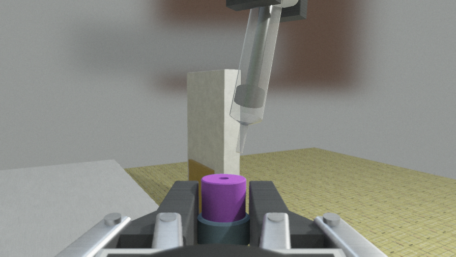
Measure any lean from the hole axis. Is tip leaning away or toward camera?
toward
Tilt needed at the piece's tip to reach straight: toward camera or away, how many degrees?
Away, 18°
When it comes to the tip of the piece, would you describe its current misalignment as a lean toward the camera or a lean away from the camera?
Toward
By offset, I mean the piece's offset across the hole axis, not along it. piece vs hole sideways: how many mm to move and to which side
6.0 mm, left
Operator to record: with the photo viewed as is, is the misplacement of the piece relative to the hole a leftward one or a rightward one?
Rightward
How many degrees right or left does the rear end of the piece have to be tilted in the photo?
11° left.
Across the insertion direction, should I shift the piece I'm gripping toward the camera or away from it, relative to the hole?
I should shift it toward the camera.
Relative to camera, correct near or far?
Near
